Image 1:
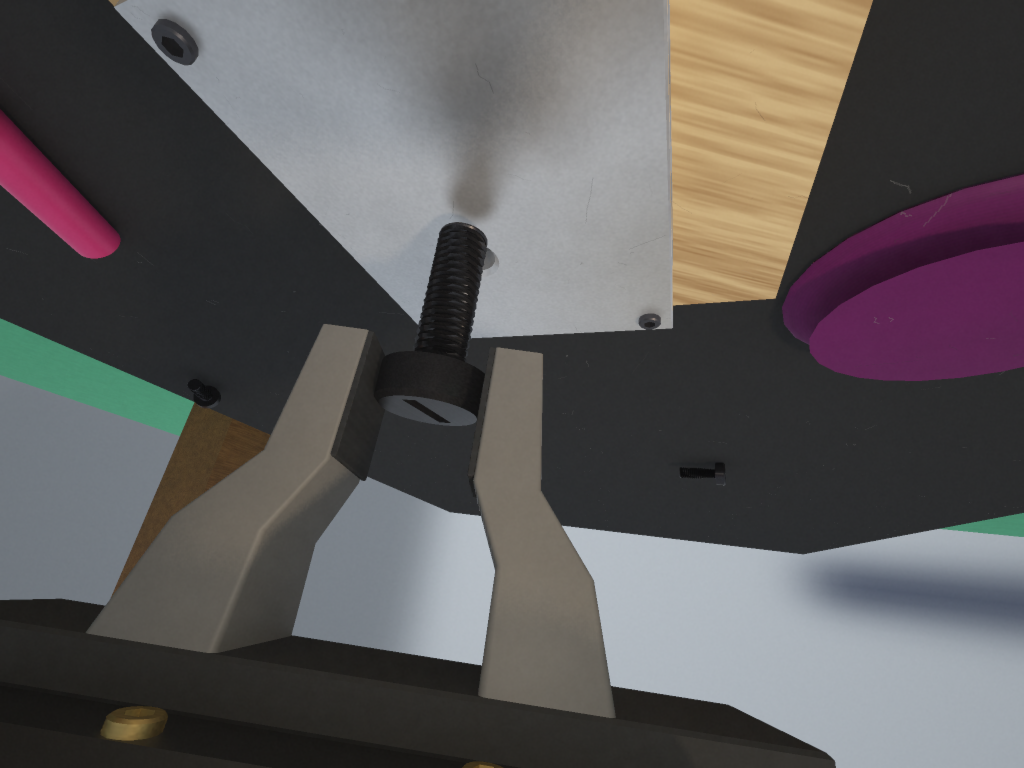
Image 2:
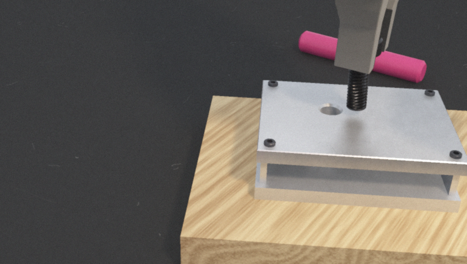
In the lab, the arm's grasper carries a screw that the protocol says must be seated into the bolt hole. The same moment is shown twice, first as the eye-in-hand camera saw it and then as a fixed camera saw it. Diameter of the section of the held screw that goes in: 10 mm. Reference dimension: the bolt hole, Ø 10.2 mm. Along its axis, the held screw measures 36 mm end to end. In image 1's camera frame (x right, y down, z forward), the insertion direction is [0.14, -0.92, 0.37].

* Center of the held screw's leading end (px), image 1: [463, 237]
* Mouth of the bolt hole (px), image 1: [472, 260]
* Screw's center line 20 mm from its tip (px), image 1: [445, 327]
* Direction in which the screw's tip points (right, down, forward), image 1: [0.14, -0.94, 0.32]
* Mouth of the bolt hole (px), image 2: [330, 109]
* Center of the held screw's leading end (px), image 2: [356, 106]
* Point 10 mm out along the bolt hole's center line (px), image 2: [332, 91]
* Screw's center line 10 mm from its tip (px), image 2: [357, 88]
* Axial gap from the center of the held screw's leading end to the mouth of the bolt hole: 4.4 mm
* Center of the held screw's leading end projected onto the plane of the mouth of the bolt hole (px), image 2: [355, 114]
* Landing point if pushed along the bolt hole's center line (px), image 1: [467, 220]
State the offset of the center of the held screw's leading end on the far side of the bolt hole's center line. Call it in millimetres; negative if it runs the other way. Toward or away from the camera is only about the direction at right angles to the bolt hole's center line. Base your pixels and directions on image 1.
-12.3
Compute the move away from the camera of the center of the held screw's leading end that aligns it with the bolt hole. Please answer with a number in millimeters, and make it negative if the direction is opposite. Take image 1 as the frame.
12.3
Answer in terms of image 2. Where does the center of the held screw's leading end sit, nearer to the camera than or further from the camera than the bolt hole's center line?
Nearer
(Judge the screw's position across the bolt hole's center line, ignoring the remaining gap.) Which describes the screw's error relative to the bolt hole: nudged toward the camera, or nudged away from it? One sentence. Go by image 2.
It's nudged toward the camera.
